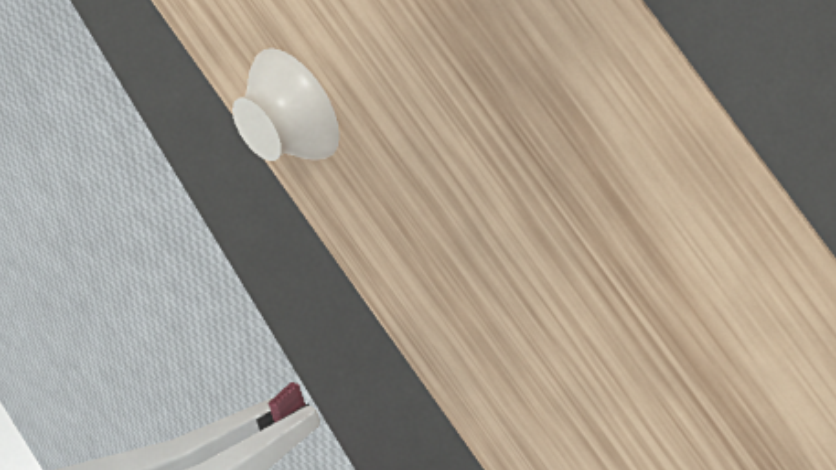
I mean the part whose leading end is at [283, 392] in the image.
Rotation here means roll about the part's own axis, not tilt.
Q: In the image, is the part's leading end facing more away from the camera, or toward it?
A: toward
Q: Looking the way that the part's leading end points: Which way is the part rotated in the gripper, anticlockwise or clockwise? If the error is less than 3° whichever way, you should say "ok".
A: clockwise
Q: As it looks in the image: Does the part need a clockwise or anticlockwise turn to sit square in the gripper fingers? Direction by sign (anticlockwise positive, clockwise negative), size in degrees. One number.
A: -18
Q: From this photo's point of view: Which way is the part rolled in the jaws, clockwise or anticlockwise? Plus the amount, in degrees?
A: anticlockwise, 18°
